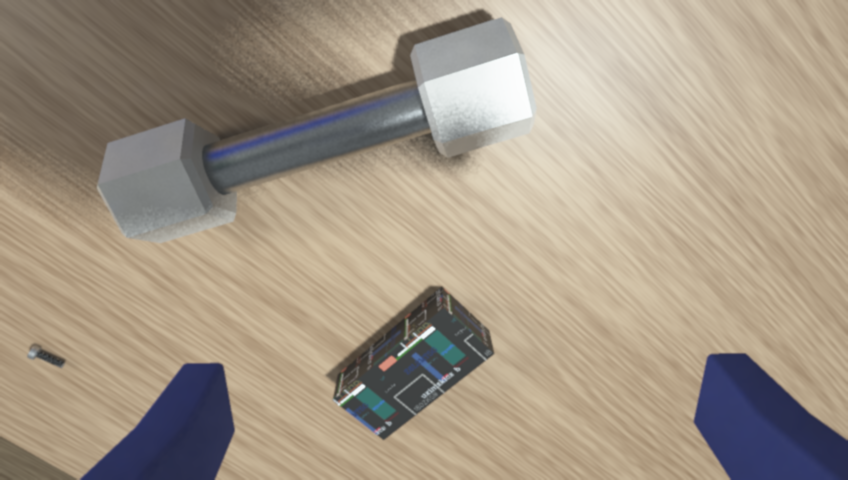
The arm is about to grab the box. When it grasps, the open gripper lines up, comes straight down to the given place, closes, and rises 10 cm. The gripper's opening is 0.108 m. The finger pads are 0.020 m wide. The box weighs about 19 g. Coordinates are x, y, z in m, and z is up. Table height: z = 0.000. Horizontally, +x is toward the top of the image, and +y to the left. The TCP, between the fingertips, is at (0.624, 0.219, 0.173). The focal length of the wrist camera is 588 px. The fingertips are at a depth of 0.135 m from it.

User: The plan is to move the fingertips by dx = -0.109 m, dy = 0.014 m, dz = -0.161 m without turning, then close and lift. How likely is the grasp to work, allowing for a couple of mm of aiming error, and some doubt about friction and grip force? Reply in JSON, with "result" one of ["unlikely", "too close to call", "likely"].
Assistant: {"result": "likely"}
